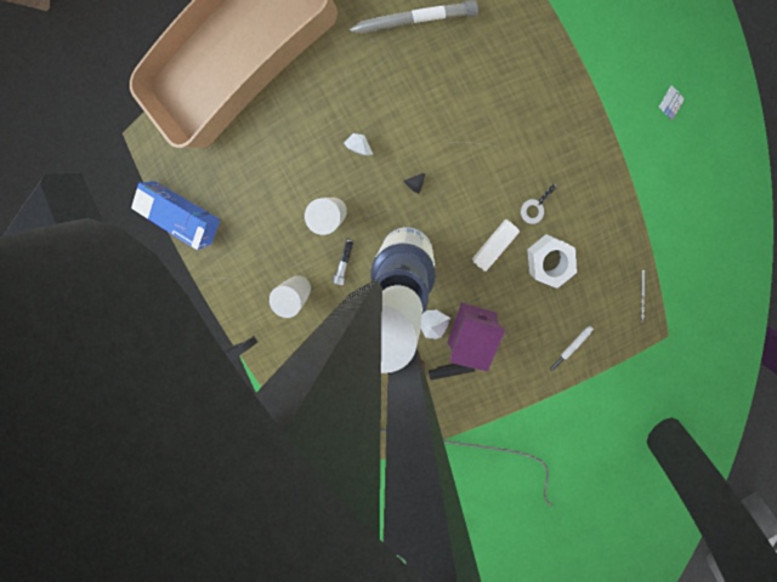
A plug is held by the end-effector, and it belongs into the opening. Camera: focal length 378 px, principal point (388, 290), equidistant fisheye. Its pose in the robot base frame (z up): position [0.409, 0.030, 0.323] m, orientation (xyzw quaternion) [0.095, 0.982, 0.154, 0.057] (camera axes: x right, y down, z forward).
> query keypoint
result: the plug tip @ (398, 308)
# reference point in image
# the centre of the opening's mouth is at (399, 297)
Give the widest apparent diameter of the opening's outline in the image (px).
49 px
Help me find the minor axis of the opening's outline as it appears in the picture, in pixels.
45 px
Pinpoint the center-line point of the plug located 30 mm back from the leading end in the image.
(385, 330)
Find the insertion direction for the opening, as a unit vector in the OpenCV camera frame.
[0.08, -0.31, 0.95]
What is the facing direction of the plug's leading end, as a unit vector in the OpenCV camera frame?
[0.20, -0.25, 0.95]
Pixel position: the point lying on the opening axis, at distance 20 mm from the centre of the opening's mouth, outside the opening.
(396, 310)
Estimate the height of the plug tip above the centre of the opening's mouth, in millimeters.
29.9 mm
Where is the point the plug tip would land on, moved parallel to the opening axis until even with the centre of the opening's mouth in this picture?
(401, 289)
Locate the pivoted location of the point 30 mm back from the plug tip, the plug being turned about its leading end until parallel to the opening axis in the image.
(394, 334)
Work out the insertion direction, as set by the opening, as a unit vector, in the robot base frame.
[0.00, 0.00, -1.00]
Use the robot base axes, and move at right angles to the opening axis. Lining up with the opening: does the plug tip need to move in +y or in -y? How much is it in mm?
+y, 4.6 mm
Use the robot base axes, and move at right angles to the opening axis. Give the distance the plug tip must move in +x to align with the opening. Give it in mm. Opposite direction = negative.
2.5
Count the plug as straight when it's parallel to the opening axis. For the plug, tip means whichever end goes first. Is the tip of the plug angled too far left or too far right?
Too far right
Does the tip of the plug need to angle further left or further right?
Further left
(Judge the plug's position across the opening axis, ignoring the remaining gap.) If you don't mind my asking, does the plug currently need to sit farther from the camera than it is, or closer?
farther
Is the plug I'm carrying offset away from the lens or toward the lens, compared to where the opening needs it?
It's offset toward the lens.
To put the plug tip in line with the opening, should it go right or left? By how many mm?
left, 0.7 mm
